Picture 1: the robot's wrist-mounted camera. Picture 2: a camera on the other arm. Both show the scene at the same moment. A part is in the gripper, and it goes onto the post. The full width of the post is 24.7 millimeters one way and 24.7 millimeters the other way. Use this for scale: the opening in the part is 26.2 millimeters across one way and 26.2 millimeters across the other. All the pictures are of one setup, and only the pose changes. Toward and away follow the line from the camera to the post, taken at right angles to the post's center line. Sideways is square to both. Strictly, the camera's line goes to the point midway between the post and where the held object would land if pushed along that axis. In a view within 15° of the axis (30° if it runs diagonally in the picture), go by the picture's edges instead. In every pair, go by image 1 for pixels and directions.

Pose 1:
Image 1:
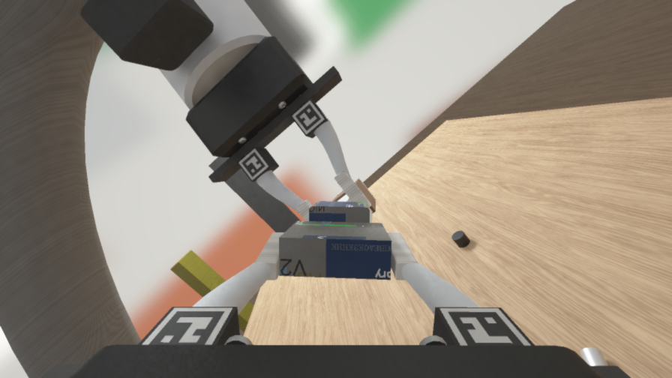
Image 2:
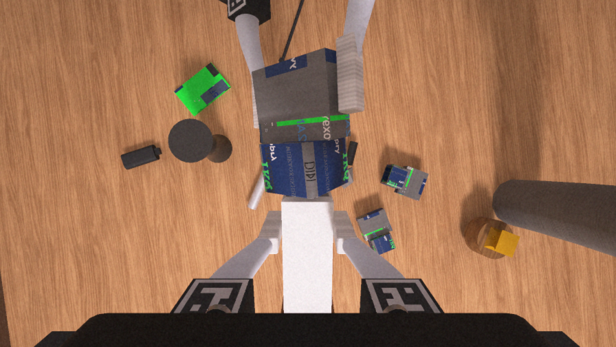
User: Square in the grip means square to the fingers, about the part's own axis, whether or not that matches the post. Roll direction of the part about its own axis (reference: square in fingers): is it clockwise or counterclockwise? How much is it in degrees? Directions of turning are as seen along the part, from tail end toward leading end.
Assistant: clockwise, 1°
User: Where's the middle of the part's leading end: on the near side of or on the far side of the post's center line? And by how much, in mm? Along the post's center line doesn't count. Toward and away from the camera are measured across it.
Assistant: near side, 0.9 mm
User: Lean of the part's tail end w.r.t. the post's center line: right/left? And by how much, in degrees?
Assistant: right, 3°
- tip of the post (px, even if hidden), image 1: [343, 228]
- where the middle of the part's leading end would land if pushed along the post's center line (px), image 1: [341, 226]
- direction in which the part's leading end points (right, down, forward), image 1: [0.06, -0.07, 1.00]

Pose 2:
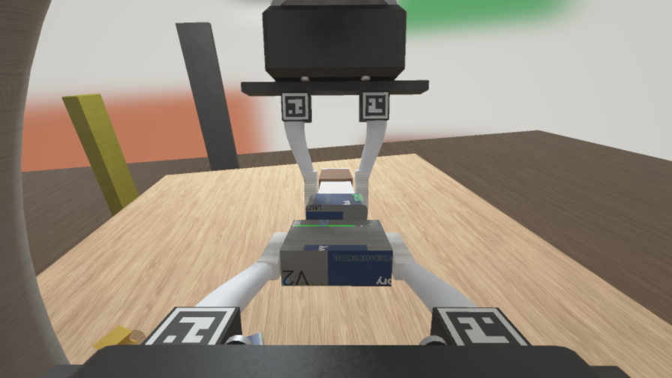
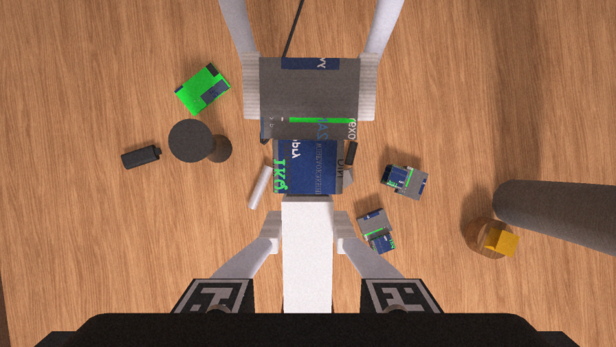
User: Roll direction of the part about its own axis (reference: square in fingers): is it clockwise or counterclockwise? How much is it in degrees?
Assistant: 0°
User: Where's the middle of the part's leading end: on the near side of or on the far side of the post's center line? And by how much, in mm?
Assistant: near side, 2.0 mm
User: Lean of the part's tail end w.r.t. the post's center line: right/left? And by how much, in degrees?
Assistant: left, 1°
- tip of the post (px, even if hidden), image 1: [336, 220]
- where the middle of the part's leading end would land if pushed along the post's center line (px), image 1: [336, 217]
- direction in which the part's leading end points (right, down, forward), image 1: [0.00, -0.23, 0.97]

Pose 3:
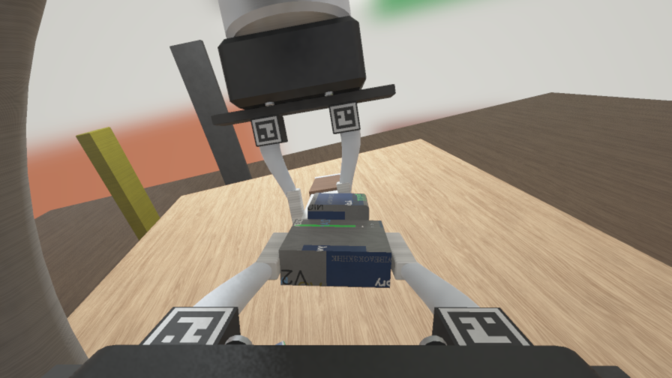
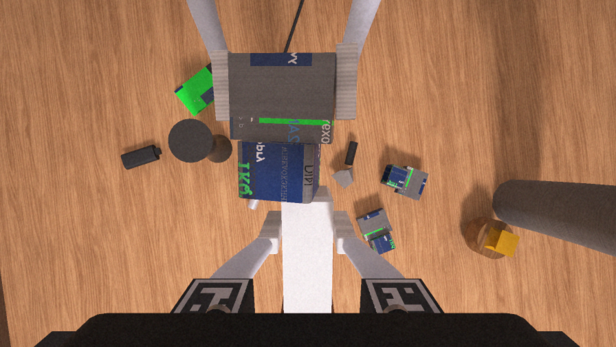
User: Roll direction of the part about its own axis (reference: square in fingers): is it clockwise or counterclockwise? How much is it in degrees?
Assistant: 0°
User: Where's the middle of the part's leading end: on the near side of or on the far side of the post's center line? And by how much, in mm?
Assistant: near side, 13.0 mm
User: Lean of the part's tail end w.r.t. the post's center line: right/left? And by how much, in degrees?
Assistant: left, 2°
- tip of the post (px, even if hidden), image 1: [323, 235]
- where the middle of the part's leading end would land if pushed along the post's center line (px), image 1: [339, 216]
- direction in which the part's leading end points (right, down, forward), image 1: [0.05, -0.24, 0.97]

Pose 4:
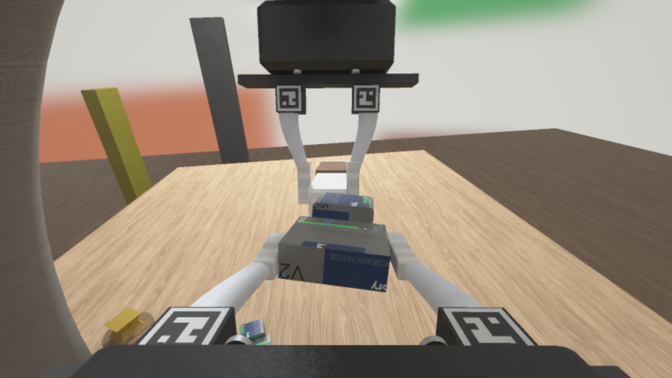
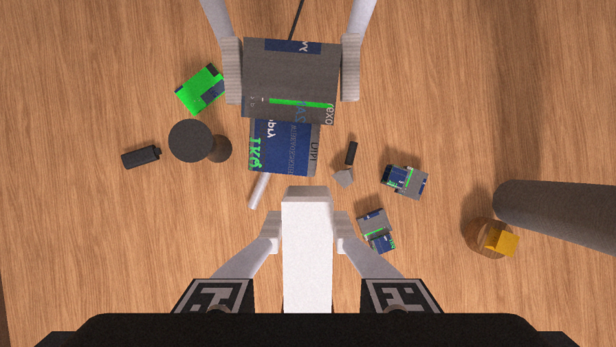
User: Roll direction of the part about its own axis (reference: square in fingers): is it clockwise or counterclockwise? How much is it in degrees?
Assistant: clockwise, 4°
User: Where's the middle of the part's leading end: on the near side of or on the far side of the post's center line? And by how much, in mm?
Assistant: far side, 2.3 mm
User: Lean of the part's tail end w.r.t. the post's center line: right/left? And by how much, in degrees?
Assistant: left, 5°
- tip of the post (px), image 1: [327, 208]
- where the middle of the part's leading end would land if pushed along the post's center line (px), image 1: [345, 213]
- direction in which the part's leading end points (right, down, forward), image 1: [0.12, -0.21, 0.97]

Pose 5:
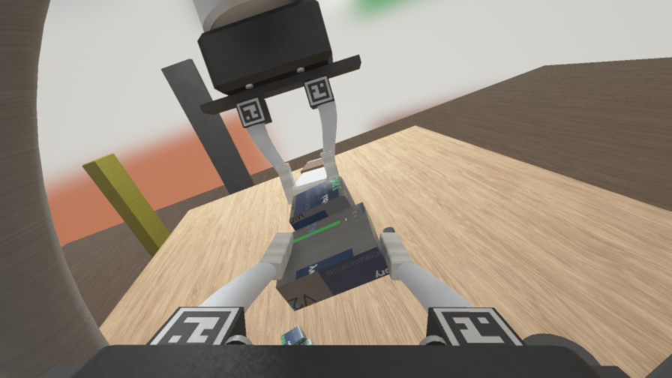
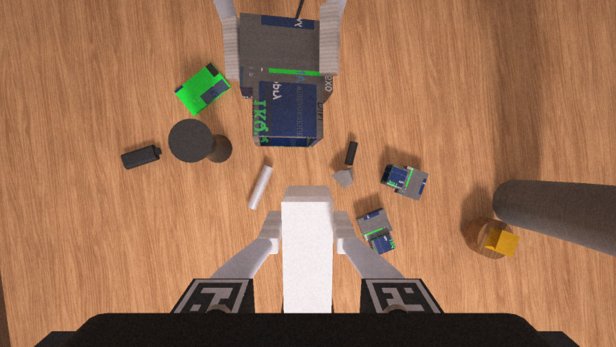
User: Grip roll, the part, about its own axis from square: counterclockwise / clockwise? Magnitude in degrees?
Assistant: counterclockwise, 25°
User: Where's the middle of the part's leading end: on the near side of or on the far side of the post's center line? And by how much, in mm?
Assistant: near side, 4.9 mm
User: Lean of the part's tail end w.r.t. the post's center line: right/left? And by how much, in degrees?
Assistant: right, 7°
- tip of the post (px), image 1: [314, 200]
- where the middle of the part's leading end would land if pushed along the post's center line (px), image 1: [328, 196]
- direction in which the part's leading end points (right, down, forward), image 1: [-0.07, -0.44, 0.89]

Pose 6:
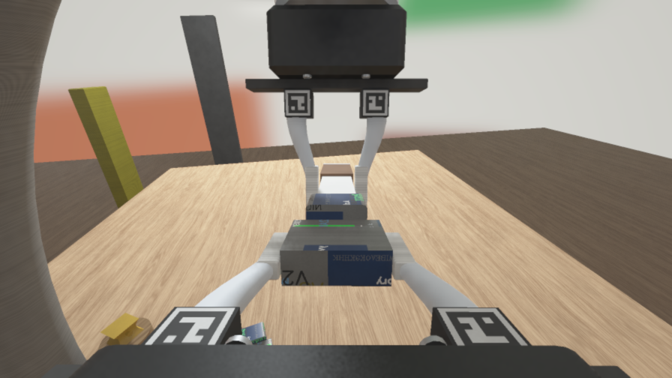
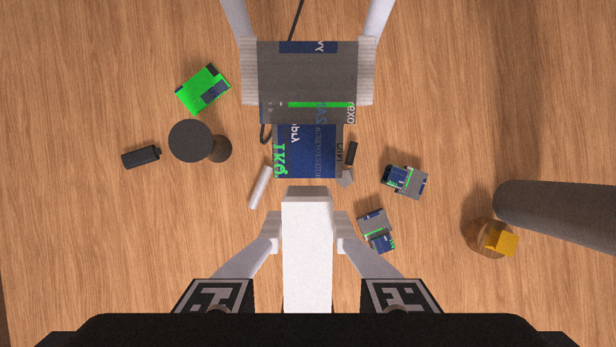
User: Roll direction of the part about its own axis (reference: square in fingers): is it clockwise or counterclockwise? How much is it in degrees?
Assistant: 0°
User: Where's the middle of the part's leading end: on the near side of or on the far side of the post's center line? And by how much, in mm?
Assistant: 0.0 mm
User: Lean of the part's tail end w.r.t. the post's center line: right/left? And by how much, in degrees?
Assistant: 0°
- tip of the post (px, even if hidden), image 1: [336, 213]
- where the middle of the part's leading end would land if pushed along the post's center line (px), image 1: [336, 213]
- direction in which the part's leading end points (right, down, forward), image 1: [0.00, -0.23, 0.97]
